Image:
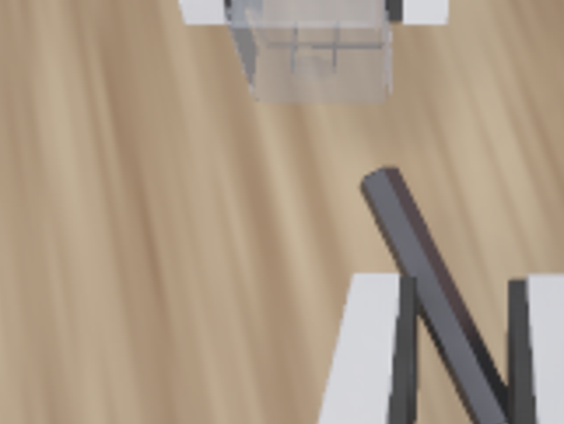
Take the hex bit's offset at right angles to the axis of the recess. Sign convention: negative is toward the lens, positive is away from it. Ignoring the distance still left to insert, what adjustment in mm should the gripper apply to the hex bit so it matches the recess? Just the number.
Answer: -3

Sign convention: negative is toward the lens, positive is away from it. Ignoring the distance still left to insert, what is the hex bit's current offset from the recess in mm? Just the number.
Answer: 3

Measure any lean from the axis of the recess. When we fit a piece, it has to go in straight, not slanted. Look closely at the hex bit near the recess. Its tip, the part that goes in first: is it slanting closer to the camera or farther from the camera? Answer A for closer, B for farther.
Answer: A

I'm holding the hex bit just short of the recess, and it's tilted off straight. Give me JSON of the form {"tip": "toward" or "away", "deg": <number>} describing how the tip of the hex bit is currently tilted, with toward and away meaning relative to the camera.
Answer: {"tip": "toward", "deg": 7}

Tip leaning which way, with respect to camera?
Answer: Toward the camera.

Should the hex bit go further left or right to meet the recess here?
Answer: left

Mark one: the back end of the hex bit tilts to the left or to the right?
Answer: right

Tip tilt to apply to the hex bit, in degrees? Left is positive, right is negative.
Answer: -28°

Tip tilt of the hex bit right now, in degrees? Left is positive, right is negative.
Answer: +28°
